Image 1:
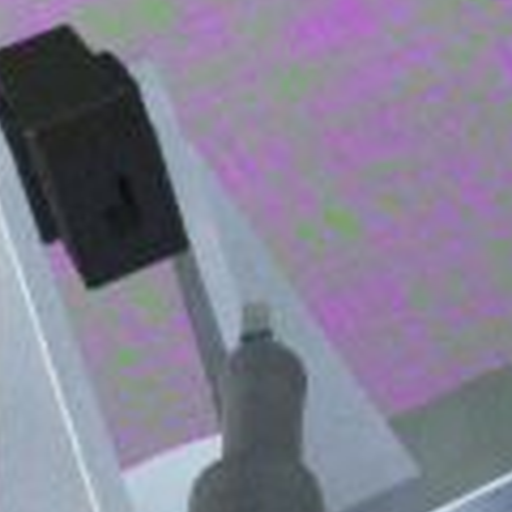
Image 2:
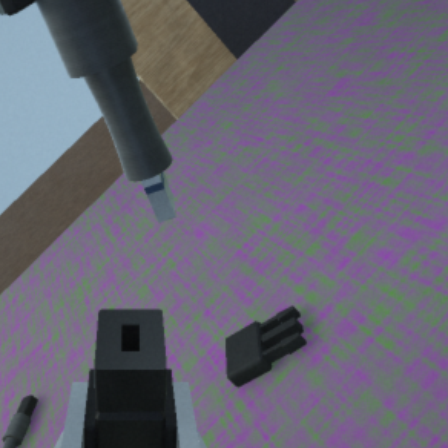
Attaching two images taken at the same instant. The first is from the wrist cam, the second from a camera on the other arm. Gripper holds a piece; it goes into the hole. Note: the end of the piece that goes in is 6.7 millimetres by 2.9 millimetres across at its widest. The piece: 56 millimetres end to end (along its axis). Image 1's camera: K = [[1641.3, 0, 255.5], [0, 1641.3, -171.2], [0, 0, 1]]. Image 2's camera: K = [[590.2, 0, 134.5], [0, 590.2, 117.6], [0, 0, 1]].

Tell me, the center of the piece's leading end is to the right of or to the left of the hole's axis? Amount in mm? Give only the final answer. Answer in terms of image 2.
right, 6.0 mm

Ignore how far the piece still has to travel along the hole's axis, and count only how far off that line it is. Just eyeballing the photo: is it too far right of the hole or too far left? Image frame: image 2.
It's too far right.

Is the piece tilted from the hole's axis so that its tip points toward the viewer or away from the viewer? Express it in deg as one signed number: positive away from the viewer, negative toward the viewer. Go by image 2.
1

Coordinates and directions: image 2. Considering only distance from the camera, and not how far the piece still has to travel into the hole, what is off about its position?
It is too close to the camera

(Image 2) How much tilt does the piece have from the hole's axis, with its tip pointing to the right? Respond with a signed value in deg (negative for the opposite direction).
21

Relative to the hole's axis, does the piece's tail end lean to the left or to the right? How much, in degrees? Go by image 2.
left, 21 degrees

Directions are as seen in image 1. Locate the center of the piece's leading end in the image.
(264, 329)

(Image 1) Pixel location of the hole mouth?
(120, 207)

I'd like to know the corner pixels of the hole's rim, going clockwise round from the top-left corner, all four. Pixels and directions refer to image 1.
(97, 184), (125, 173), (143, 229), (114, 241)

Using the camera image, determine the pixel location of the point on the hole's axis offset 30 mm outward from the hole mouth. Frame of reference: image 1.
(204, 331)

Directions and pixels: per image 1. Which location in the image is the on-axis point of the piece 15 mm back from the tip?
(262, 428)

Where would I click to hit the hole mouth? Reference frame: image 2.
(130, 337)

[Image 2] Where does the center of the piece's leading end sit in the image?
(166, 210)

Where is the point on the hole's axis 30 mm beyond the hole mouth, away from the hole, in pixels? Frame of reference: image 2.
(130, 189)

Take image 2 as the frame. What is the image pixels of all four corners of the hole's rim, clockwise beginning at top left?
(121, 324), (139, 324), (140, 351), (121, 351)

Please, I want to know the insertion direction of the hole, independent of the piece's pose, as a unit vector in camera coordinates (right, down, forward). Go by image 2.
[0.00, 0.94, 0.33]

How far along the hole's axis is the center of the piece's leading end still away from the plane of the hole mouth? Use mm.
28.1 mm

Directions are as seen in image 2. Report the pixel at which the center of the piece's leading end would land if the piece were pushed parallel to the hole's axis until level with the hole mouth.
(163, 351)

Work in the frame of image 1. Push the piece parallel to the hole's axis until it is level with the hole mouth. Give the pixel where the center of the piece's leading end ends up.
(178, 215)
